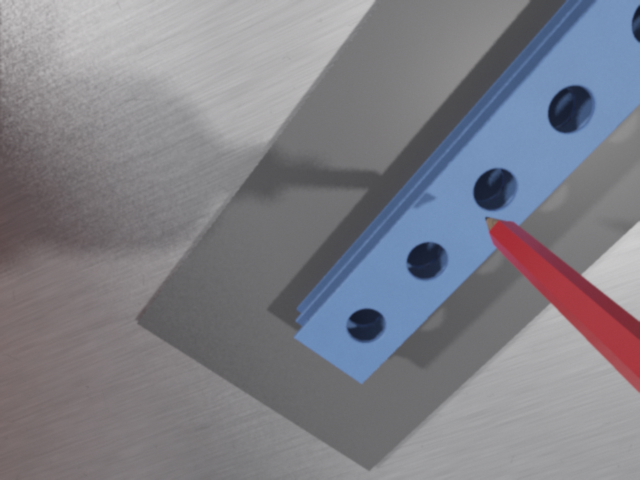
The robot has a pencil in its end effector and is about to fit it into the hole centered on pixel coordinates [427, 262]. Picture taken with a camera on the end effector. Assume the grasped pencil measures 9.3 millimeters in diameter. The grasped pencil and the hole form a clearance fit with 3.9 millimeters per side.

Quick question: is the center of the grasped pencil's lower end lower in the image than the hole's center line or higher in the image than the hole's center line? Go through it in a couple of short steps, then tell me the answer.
Leading end at (486, 217), hole at (427, 262)
Gap along the axis ≈ 24.4 mm
Pushed straight in, it lands at (465, 199)
Its miss has a component of 62.8 px toward the top of the picture
Scale that way ≈ 2.36 px/mm
Offset = 62.8 / 2.36 = 26.6 mm
So: Higher

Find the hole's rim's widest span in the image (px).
42 px

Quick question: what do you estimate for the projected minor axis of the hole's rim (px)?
37 px

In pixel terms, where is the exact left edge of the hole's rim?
(406, 262)

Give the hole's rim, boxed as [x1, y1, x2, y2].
[406, 242, 448, 280]

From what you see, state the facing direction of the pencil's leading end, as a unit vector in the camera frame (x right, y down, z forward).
[0.00, -0.34, 0.94]

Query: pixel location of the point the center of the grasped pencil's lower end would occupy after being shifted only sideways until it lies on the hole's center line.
(442, 287)

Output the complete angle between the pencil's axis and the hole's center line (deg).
0°
